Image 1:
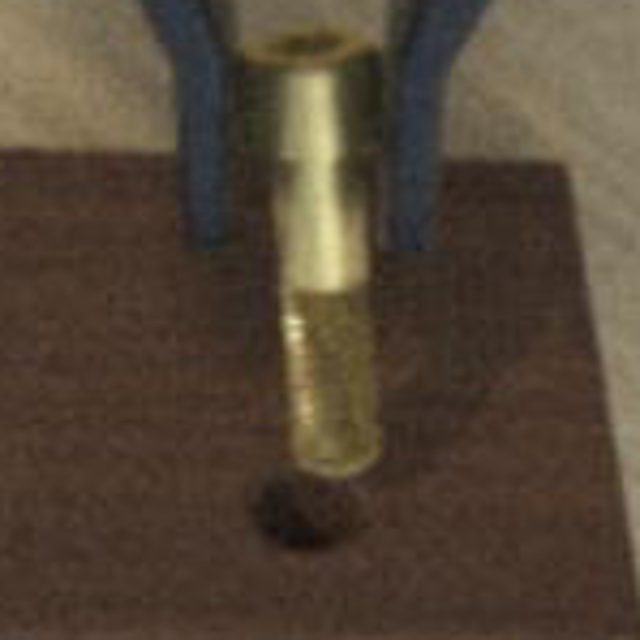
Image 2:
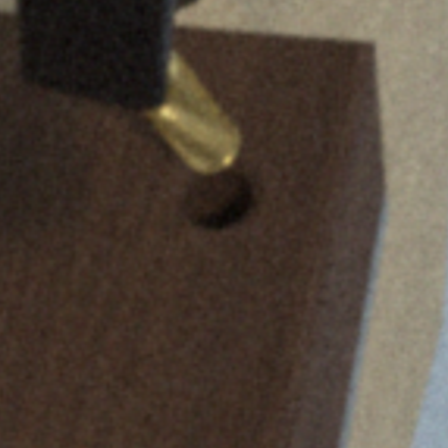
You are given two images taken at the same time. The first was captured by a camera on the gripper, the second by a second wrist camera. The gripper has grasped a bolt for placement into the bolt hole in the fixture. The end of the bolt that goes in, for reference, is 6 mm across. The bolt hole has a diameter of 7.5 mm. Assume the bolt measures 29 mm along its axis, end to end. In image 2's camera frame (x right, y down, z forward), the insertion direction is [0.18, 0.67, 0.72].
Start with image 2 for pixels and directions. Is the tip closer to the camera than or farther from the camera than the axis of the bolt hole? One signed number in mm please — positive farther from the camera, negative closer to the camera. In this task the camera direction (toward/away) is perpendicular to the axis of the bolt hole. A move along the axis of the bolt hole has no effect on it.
+2
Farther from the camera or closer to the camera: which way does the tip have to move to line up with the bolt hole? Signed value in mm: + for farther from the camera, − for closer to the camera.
-2
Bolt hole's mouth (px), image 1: (310, 499)
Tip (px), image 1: (337, 453)
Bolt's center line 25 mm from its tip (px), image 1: (311, 106)
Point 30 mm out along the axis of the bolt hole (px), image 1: (319, 158)
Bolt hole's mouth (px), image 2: (215, 191)
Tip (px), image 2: (213, 148)
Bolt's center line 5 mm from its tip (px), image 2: (191, 120)
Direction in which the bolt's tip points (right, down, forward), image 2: [0.47, 0.59, 0.65]
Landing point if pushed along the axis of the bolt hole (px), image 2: (220, 177)
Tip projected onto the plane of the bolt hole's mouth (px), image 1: (335, 502)
